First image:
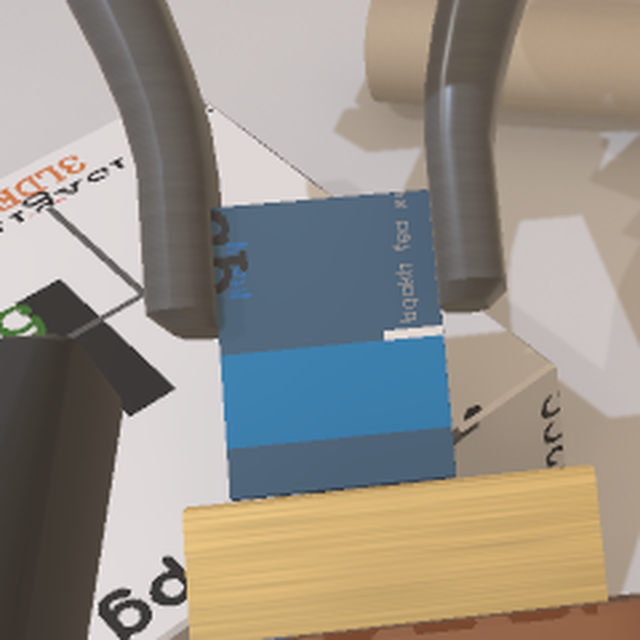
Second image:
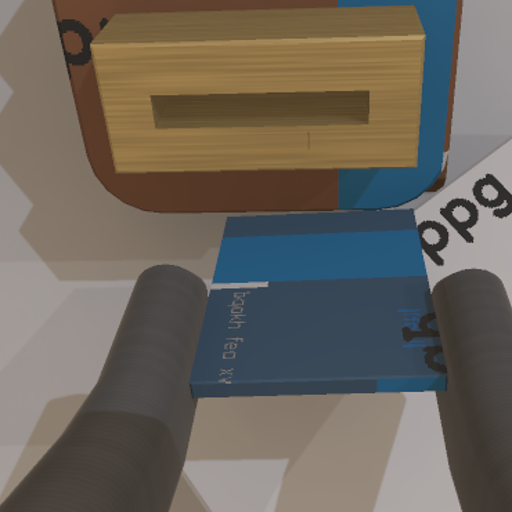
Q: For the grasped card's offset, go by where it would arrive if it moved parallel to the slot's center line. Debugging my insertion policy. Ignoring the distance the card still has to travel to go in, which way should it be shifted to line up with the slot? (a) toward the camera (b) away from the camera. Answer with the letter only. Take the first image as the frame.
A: a
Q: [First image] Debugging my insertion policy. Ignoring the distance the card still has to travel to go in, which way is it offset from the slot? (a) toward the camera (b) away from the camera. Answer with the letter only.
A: b
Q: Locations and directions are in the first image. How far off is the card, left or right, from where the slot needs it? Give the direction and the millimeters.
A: 5.4 mm left
